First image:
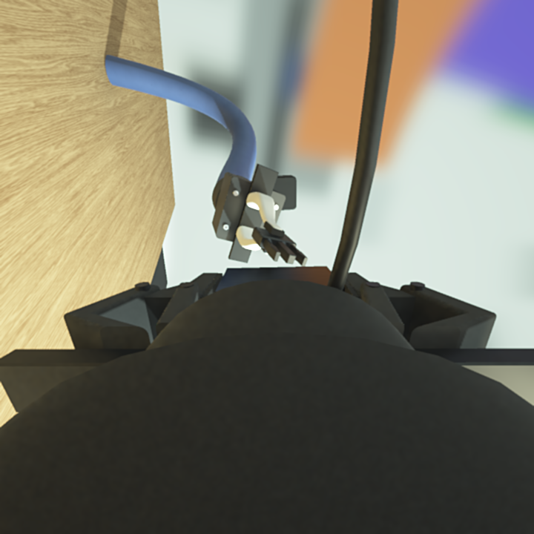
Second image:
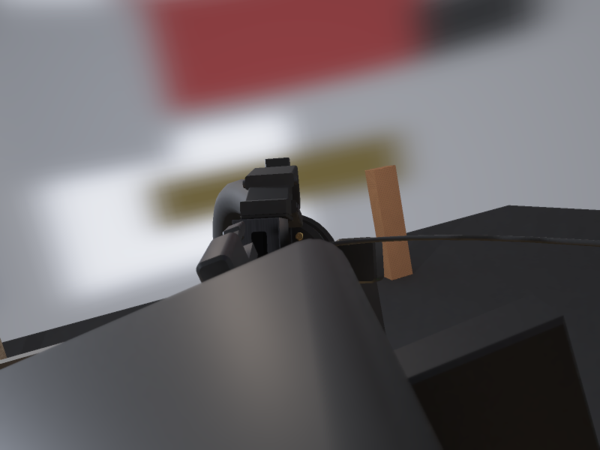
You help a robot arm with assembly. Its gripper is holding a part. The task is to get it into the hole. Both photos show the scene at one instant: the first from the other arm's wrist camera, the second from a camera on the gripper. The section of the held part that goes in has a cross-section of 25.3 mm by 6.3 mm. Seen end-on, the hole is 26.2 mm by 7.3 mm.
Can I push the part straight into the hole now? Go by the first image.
Not yet. Swing the part's rear end 13° right and 13° to the far side, pivoting on its tip. Roll it 18° clockwise, as seen from its rear end. Shift the part 6.4 mm left and 1.2 mm to the far side. Then slide it straight in.
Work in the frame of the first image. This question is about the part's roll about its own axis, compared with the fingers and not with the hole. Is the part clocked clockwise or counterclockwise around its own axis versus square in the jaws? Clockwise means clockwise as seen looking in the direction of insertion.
clockwise
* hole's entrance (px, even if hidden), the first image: [287, 284]
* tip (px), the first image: [291, 259]
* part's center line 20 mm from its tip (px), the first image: [280, 248]
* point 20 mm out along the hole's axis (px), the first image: [284, 271]
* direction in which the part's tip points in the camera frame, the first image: [0.33, 0.45, -0.83]
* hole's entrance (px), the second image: [260, 259]
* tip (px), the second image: [247, 250]
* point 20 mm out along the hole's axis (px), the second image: [249, 263]
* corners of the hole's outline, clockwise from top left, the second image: [251, 231], [266, 231], [269, 288], [253, 288]
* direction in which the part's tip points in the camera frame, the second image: [-0.05, -0.25, 0.97]
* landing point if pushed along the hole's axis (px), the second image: [265, 247]
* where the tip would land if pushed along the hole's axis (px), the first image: [298, 278]
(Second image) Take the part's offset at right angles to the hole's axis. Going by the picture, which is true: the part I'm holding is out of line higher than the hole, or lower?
higher
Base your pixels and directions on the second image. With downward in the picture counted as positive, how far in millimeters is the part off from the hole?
-5.9 mm
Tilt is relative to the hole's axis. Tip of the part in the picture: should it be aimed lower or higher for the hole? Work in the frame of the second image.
lower
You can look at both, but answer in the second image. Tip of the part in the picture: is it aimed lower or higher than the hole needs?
higher
